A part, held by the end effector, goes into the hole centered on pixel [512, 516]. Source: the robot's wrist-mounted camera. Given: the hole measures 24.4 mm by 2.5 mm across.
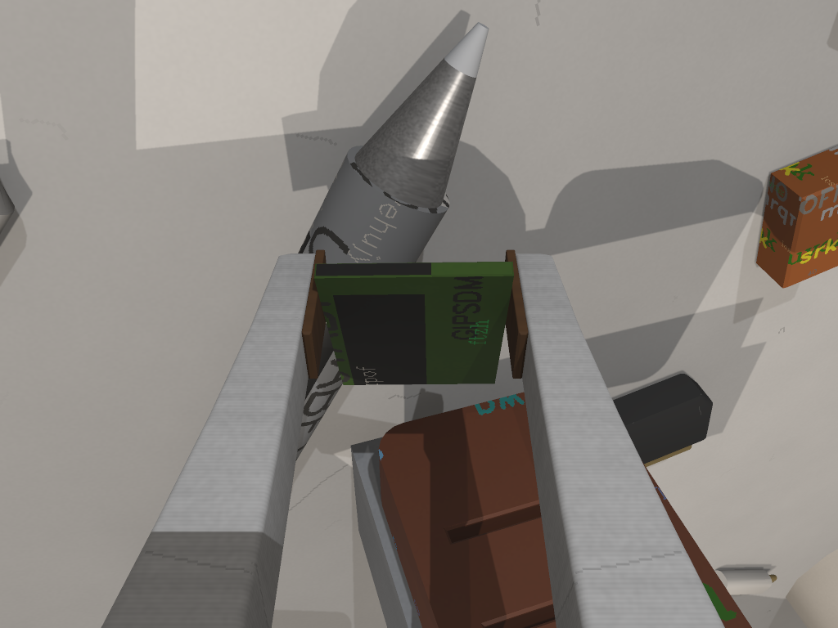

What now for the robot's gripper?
Tilt the part's tail end 17° away from the camera, pivoting on its leading end. Twist it 18° counterclockwise, as seen from its tail end. Move the part 18.0 mm right and 3.9 mm towards the camera. Then slide it straight in.

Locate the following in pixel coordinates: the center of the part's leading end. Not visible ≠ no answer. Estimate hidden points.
(418, 378)

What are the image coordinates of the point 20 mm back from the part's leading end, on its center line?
(416, 317)

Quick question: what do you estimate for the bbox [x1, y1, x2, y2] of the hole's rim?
[447, 493, 575, 541]

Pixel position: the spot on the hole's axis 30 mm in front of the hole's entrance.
(531, 413)

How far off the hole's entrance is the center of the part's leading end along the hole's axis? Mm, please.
30.8 mm

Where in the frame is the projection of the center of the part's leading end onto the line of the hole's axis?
(532, 409)

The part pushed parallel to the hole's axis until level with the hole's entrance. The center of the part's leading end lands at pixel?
(417, 487)

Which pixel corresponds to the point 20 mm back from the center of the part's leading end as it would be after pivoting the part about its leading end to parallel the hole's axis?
(420, 284)
